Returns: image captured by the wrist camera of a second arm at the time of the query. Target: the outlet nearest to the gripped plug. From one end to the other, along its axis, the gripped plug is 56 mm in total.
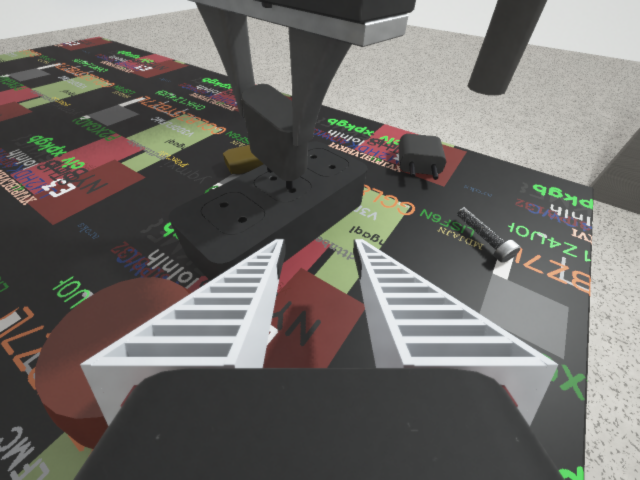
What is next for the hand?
Tilt the gripped plug's back end 15 degrees away from the viewer, pivoting on its lower end. Shift the gripped plug 0.15 cm to the right and 0.23 cm toward the viewer. Then guide it straight in.
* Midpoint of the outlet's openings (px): [282, 184]
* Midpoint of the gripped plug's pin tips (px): [279, 178]
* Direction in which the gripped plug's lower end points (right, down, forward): [-0.07, 0.48, 0.87]
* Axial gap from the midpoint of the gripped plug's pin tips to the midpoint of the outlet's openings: 0.26 cm
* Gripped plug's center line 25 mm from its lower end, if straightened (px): [276, 144]
